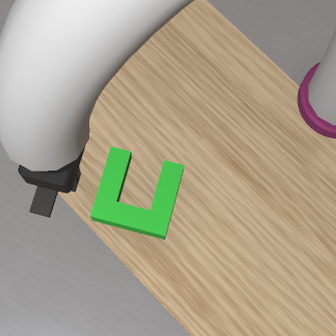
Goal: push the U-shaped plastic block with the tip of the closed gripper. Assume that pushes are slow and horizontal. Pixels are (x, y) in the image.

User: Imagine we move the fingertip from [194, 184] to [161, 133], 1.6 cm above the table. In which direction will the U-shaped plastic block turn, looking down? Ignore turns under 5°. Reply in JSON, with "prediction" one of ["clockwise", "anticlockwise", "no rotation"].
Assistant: {"prediction": "anticlockwise"}
